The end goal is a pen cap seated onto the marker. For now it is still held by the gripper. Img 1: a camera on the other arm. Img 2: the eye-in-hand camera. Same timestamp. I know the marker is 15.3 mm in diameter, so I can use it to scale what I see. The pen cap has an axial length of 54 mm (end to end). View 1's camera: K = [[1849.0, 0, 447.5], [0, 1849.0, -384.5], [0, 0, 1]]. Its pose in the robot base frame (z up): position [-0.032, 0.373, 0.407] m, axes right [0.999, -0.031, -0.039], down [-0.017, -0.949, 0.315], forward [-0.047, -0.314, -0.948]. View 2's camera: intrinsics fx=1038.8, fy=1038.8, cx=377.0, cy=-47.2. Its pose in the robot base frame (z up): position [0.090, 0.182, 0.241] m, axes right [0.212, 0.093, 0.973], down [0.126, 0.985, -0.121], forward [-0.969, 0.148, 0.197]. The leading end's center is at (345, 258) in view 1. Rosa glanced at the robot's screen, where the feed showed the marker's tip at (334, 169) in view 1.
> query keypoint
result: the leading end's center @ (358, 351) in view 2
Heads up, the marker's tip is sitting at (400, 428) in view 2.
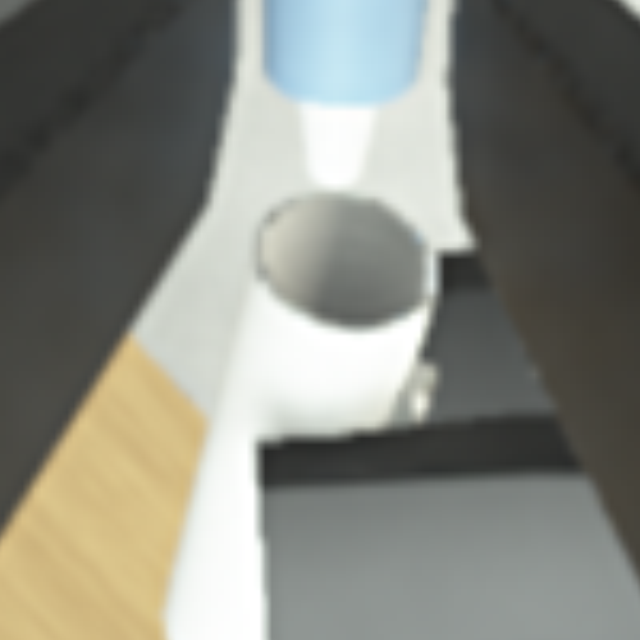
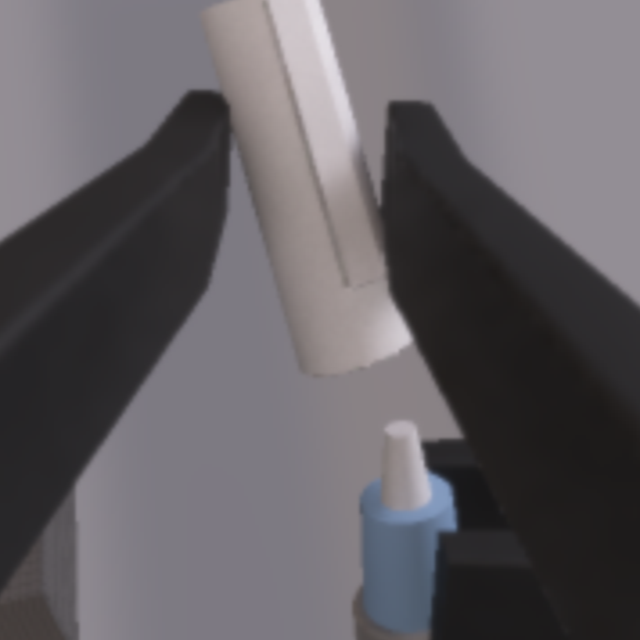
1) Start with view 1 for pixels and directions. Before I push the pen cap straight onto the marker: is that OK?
Not yet. Swing the pen cap's back end 9° to the right and 11° nearer to the camera, pivoting on its leading end. Move the pen cap 0.0016 m to the left and 0.0054 m nearer to the camera. Then guide it straight on.
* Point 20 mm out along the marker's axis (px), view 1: (322, 357)
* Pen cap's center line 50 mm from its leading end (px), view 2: (264, 23)
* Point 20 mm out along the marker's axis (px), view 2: (389, 297)
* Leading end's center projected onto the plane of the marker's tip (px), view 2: (365, 439)
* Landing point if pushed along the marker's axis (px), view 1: (353, 136)

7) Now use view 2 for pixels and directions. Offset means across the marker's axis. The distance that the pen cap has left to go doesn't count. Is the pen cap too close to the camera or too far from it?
Too close

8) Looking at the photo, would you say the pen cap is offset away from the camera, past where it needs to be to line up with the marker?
No
